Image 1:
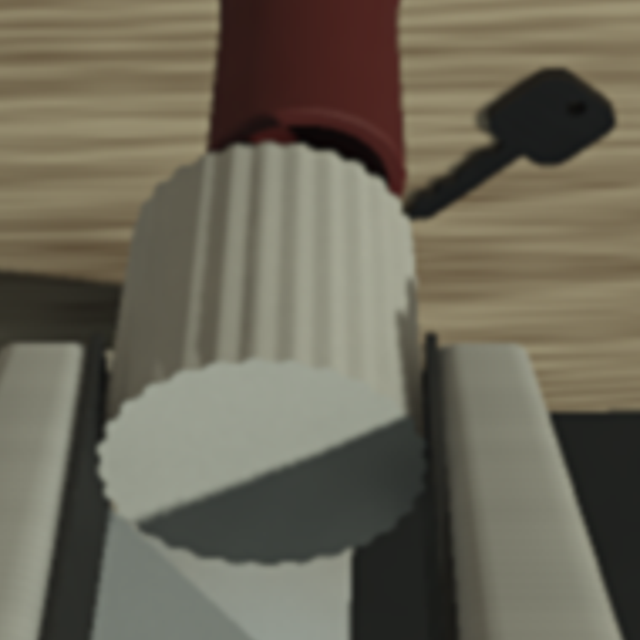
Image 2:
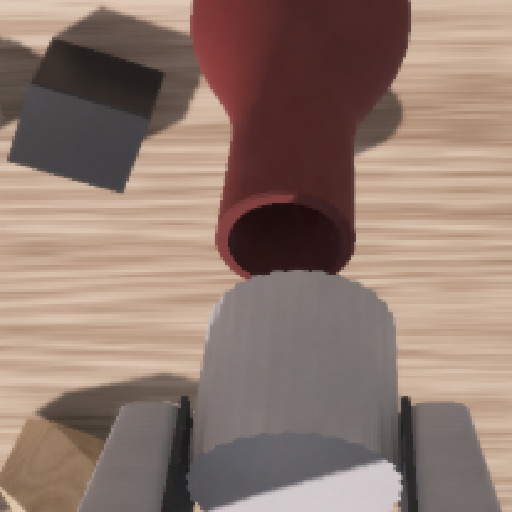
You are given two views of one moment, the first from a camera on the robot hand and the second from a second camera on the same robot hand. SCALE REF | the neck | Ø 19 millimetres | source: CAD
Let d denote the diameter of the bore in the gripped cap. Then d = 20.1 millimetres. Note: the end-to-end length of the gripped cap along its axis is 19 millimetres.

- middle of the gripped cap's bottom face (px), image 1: [272, 245]
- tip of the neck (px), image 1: [305, 181]
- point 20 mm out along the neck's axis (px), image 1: [300, 394]
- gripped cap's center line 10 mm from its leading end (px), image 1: [268, 353]
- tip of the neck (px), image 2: [285, 244]
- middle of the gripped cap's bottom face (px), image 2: [301, 327]
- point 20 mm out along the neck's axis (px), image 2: [275, 382]
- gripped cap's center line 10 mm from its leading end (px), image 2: [298, 405]
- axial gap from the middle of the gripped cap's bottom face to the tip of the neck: 10 mm
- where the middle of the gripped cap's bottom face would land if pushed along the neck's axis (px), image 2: [304, 265]
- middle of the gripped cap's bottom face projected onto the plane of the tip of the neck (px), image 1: [277, 151]
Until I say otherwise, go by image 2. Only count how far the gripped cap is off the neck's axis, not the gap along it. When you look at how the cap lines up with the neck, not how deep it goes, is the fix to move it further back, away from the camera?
No
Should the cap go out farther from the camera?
No
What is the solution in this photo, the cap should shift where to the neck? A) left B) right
A
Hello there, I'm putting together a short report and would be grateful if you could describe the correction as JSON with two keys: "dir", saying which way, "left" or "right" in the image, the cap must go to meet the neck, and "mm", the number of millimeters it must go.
{"dir": "left", "mm": 3}
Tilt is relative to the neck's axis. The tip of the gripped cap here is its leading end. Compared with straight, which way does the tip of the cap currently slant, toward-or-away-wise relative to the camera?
Toward the camera
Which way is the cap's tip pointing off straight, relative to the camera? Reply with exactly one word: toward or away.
toward
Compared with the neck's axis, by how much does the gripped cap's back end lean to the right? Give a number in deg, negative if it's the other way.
0
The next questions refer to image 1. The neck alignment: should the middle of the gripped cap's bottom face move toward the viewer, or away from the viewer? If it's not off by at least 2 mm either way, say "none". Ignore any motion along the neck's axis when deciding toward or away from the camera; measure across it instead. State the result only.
away
